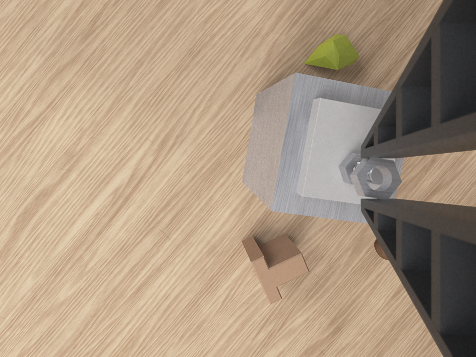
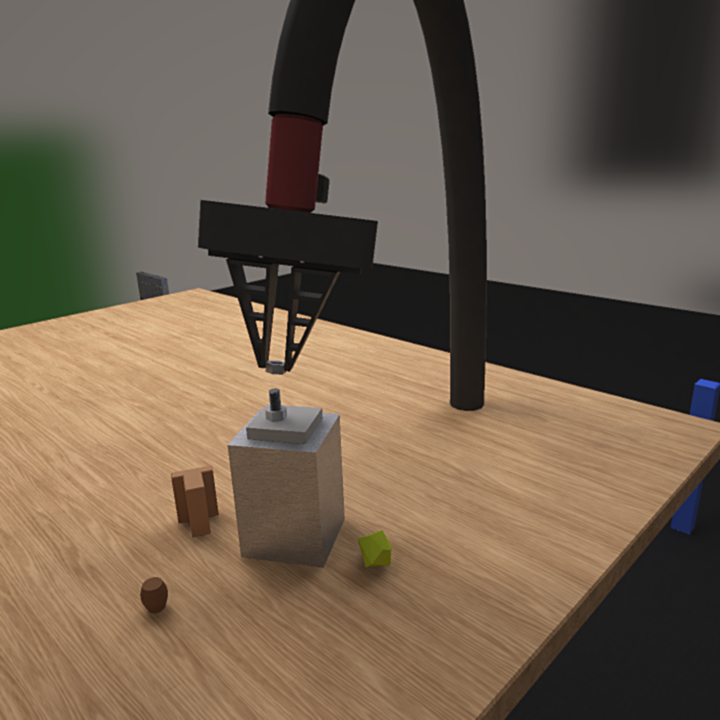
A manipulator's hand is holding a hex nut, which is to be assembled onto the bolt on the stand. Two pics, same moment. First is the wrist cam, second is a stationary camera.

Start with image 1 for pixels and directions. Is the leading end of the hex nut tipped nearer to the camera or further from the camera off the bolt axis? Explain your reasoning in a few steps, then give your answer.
If it were straight, the hex nut would be seen about 30° from end-on
It's seen about 21° from end-on
Its rear end leans 30 - 21 = 9° nearer to the camera, so its leading end points further from the camera
Final answer: Further
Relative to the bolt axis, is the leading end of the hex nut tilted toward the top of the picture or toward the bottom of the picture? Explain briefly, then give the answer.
Leading end at (371, 178)
10 mm back along its center line: (380, 178)
If it were straight, that would be at (384, 182)
The difference has a component of 2.6 px toward the top of the picture
At about 2.53 px/mm, that's 2.6 / 2.53 = 1.0 mm
Its rear end leans asin(1.0 / 10) = 6° that way, so its leading end points toward the bottom of the picture
Final answer: Down
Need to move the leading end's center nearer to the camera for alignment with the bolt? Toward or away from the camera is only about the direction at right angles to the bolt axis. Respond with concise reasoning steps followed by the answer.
Image 1: leading end at (371, 178), bolt at (380, 174)
Image 2: leading end at (275, 372), bolt at (274, 390)
Let g be the gap along the axis, d the offset away from image 1's camera, and s the offset downward in image 1
s ≈ 2.6 mm
In image 1 it looks -3.1 mm out along the axis: 0.52 g + 0.85 d - 0.01 s = -3.1
In image 2 it looks 15.3 mm out along the axis: 0.93 g - 0.34 d + 0.18 s = 15.3
Solving: g = 12.0 mm, d = -10.9 mm
Final answer: No
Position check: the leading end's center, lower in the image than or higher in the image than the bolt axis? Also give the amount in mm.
Lower, 2.6 mm
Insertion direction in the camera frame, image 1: [-0.13, -0.14, 0.98]
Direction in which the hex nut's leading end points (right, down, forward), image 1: [0.00, 0.00, 1.00]
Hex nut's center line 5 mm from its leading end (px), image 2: (276, 366)
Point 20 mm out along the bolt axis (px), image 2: (272, 368)
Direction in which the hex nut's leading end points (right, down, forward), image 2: [-0.12, 0.97, 0.22]
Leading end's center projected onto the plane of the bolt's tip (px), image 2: (276, 385)
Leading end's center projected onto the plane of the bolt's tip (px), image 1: (357, 174)
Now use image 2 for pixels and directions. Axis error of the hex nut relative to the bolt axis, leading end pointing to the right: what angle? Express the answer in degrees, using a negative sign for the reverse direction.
-10
